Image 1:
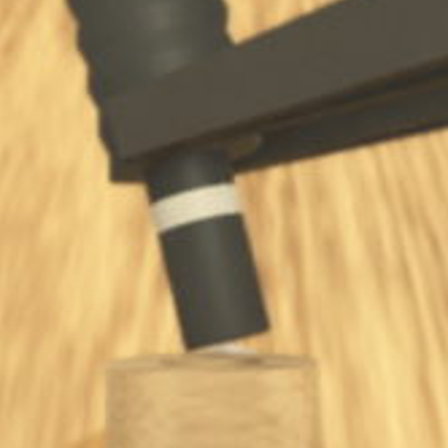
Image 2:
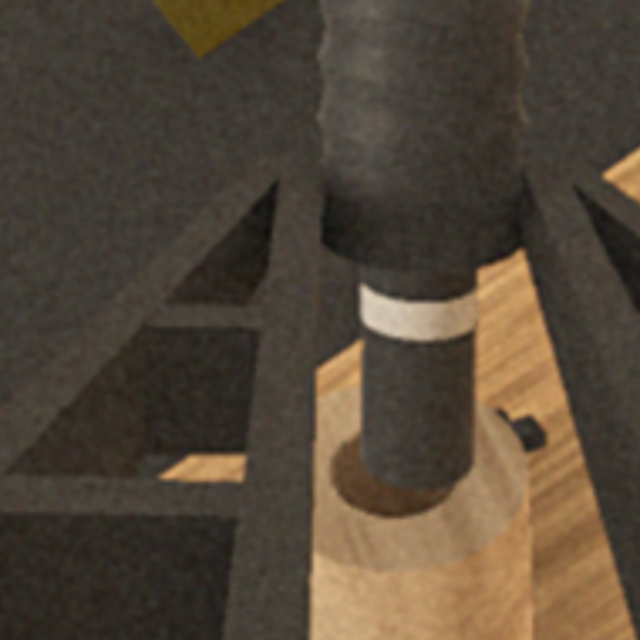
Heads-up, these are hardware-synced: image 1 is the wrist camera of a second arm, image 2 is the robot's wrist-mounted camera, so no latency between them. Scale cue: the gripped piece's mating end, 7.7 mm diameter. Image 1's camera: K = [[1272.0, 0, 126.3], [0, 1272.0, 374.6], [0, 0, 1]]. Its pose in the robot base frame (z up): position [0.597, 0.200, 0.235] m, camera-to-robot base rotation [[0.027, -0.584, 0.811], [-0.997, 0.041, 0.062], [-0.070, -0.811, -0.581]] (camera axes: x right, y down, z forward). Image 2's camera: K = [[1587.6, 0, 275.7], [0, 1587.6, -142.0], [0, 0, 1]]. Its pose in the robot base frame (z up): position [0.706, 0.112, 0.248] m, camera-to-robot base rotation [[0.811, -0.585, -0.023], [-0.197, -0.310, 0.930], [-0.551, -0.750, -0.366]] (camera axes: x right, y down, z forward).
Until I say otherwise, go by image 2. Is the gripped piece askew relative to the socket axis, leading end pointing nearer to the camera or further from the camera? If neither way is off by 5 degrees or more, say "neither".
nearer
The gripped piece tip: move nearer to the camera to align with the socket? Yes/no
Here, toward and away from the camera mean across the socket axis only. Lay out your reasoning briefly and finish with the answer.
Image 2: leading end at (417, 462), socket at (394, 469)
Image 1: leading end at (228, 341), socket at (211, 361)
Let g be the gap along the axis, d the offset away from image 2's camera, and s the offset to the right in image 2
s ≈ 1.6 mm
In image 2 it looks 0.4 mm out along the axis: 0.74 g + 0.67 d - 0.01 s = 0.4
In image 1 it looks 1.5 mm across the axis (right is positive): -0.97 d + 0.23 s = 1.5
Solving: g = 1.6 mm, d = -1.2 mm
Answer: no
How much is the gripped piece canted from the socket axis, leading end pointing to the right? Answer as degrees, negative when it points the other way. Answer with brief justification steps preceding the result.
Leading end at (417, 462)
30 mm back along its center line: (423, 26)
If it were straight, that would be at (396, 68)
The difference has a component of 30.9 px to the right
At about 15.93 px/mm, that's 30.9 / 15.93 = 1.9 mm
Its back end leans asin(1.9 / 30) = 4° that way, so its leading end points to the left
Answer: -4
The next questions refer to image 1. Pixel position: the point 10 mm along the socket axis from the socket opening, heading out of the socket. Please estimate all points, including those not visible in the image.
(209, 243)
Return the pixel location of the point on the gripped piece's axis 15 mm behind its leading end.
(187, 172)
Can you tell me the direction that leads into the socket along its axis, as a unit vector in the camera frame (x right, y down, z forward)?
[0.02, 0.99, 0.11]
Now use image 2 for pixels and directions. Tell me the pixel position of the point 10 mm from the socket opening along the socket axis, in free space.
(387, 349)
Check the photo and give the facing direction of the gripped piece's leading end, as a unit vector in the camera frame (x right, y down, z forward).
[0.00, 0.99, 0.12]
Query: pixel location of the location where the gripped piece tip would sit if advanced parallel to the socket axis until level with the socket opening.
(418, 480)
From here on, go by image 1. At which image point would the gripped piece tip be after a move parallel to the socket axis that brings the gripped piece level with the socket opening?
(228, 359)
